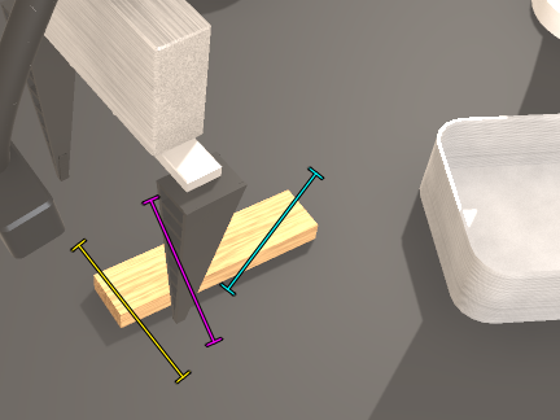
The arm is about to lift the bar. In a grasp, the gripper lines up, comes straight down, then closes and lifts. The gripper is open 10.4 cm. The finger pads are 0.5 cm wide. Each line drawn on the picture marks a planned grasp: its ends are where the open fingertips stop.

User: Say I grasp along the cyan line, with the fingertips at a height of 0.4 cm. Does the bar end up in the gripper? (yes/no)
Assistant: no
